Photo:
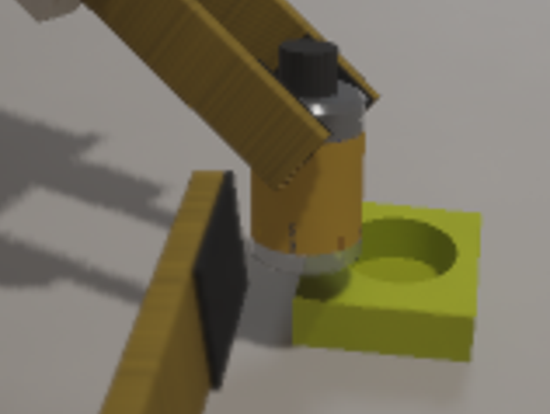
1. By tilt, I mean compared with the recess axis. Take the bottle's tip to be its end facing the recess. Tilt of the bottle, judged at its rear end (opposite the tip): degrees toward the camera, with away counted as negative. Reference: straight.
-9.3°
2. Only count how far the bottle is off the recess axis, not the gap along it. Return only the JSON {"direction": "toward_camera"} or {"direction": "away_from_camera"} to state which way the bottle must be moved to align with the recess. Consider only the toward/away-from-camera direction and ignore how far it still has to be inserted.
{"direction": "away_from_camera"}
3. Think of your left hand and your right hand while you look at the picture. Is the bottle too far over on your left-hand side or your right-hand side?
It's too far over on the left-hand side.
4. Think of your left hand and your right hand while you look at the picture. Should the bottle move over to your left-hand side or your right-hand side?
It should move over to the right-hand side.
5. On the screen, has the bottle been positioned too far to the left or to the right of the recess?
It has been positioned too far to the left.
